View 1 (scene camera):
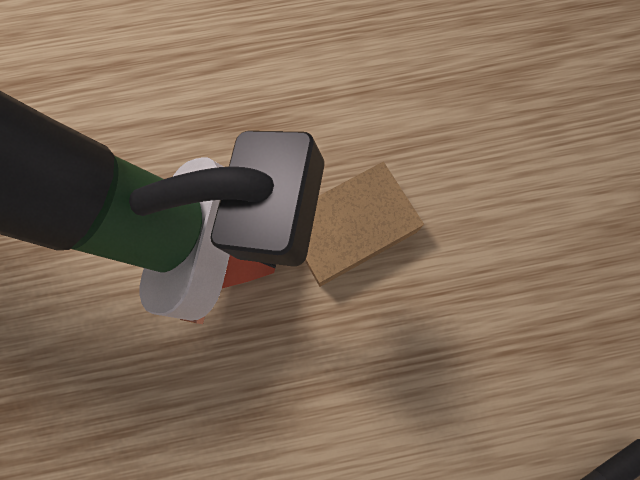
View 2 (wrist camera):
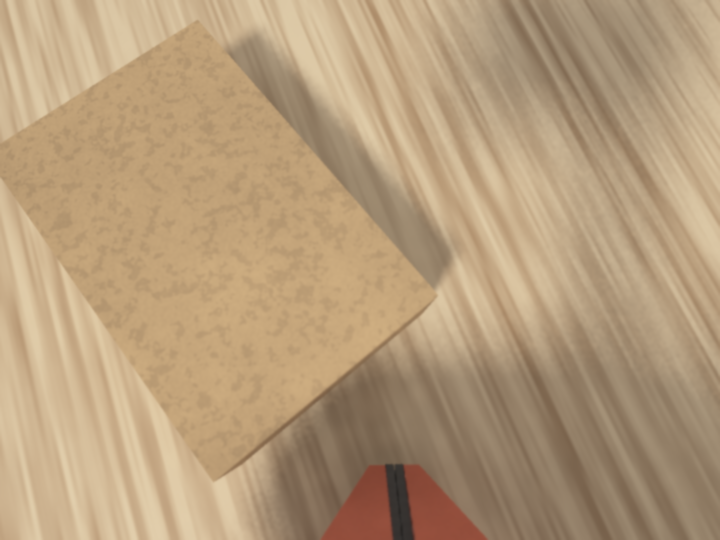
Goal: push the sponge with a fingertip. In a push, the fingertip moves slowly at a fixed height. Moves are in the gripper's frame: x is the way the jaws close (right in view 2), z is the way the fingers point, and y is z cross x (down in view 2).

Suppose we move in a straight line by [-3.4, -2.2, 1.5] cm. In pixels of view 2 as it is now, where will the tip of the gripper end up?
[256, 374]

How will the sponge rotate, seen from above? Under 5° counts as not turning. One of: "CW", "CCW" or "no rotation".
CW
